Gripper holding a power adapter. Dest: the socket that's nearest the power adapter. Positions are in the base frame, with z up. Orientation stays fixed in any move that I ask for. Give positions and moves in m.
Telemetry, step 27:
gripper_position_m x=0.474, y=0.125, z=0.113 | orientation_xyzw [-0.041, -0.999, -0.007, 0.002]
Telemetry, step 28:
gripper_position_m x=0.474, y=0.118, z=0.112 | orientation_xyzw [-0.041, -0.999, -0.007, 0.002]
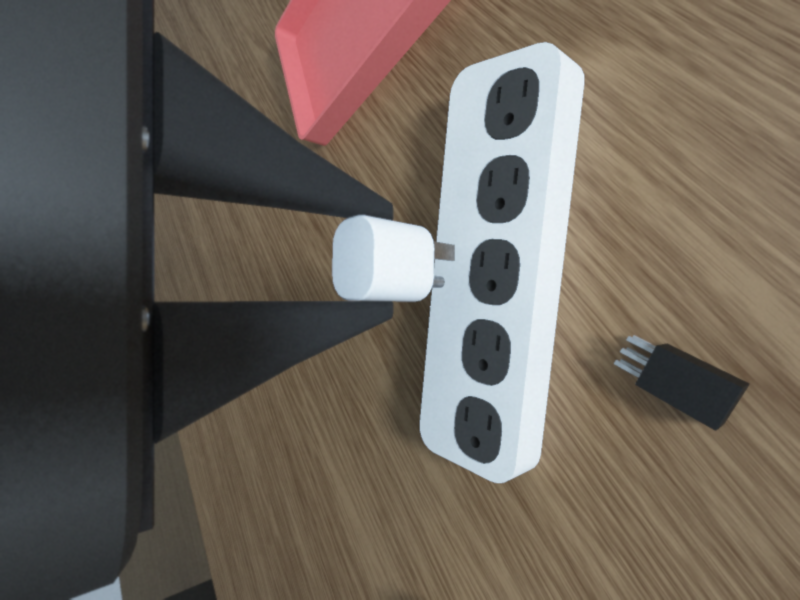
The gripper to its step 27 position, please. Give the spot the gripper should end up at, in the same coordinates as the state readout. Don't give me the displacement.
x=0.474, y=0.125, z=0.113

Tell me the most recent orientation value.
[-0.041, -0.999, -0.007, 0.002]

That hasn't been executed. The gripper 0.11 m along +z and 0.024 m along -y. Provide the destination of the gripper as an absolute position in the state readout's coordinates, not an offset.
x=0.474, y=0.094, z=0.222

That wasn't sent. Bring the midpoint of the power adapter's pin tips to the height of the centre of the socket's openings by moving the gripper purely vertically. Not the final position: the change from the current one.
x=0.000, y=0.000, z=-0.029
